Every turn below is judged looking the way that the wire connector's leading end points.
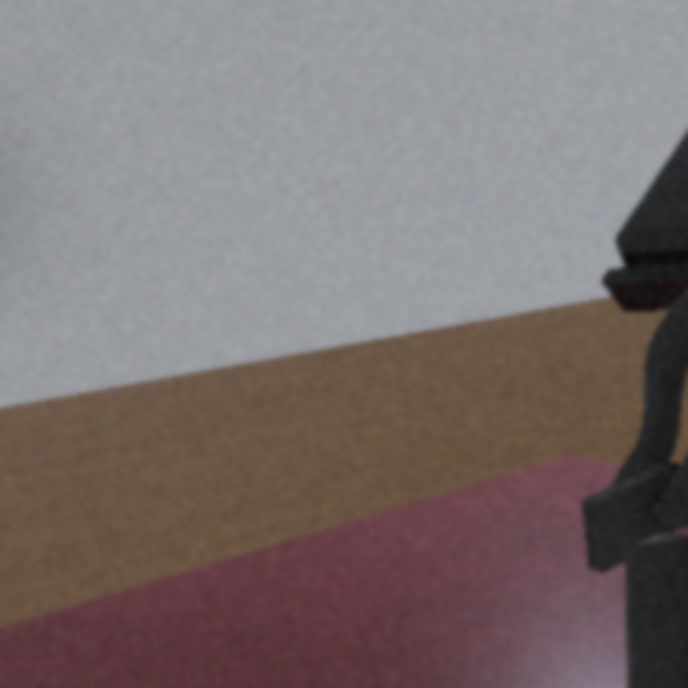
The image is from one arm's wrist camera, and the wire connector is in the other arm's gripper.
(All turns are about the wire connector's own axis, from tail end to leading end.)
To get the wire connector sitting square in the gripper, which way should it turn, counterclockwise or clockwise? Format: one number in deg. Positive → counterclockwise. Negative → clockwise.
-8
